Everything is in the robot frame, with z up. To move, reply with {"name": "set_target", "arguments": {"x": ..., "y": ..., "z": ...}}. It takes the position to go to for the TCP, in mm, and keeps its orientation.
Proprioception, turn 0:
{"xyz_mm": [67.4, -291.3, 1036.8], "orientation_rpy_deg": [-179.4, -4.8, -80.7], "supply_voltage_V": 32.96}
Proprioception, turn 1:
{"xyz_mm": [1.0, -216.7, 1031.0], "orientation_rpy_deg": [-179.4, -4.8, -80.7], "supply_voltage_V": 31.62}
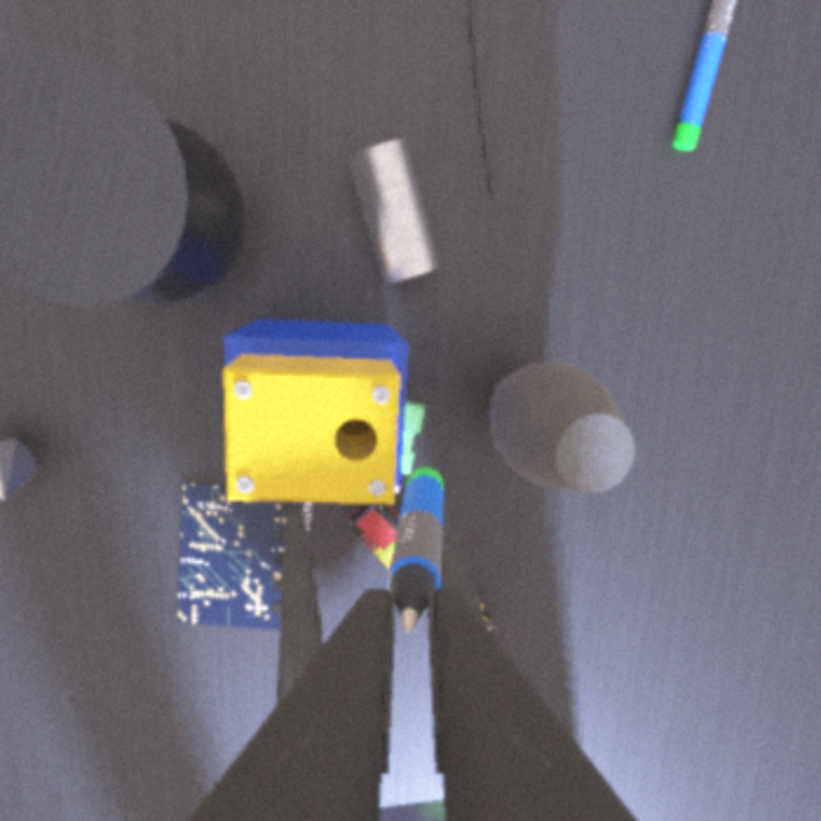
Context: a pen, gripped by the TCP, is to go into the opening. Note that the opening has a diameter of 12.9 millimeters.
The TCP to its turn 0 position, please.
{"name": "set_target", "arguments": {"x": 67.4, "y": -291.3, "z": 1036.8}}
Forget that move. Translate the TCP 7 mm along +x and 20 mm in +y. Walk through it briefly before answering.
Now at [1.0, -216.7, 1031.0]
Move by [7.0, 20.0, 0.0]
x: 1.0 + 7.0 = 8.0
y: -216.7 + 20.0 = -196.7
z: 1031.0 + 0.0 = 1031.0
Answer: {"name": "set_target", "arguments": {"x": 8.0, "y": -196.7, "z": 1031.0}}
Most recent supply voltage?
31.62 V
